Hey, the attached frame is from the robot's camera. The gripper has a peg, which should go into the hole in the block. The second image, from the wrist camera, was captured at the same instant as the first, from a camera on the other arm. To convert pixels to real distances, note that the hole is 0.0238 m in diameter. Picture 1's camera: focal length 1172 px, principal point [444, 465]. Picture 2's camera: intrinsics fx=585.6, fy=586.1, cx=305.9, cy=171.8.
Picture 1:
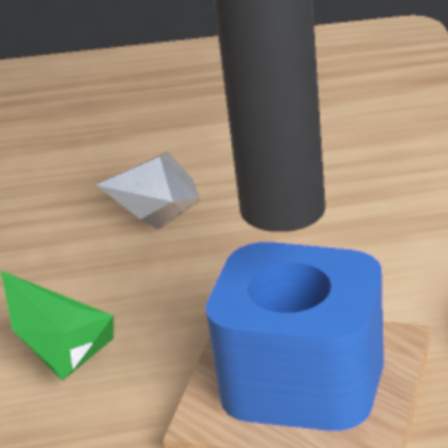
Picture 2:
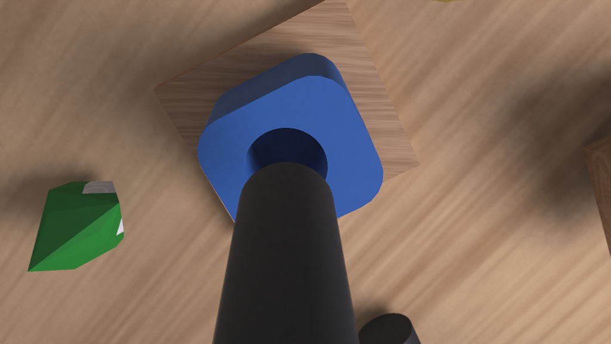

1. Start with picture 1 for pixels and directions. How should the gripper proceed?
It's lined up and straight, so guide it straight in.
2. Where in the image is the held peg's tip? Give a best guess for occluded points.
[282, 208]
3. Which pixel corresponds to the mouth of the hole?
[289, 287]
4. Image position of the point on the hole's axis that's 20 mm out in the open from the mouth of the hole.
[284, 227]
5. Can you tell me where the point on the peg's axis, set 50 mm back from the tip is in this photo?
[266, 28]
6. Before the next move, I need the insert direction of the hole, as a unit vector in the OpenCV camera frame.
[-0.02, 0.71, 0.71]
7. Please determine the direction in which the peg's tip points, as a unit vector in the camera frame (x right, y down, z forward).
[-0.02, 0.70, 0.71]
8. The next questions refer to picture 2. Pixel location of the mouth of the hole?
[286, 167]
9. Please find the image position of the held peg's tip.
[286, 206]
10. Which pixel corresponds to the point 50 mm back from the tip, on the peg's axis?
[286, 335]
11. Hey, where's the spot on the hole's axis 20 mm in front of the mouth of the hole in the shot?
[285, 196]
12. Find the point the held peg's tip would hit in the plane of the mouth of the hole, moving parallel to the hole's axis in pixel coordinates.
[286, 167]
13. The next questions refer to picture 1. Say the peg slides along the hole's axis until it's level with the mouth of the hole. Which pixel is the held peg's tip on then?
[290, 287]
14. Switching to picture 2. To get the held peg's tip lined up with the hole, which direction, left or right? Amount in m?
left, 0.0002 m
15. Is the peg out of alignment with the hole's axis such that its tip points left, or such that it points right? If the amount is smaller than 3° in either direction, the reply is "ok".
ok
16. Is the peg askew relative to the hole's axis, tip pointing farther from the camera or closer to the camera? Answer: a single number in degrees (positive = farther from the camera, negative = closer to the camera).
0
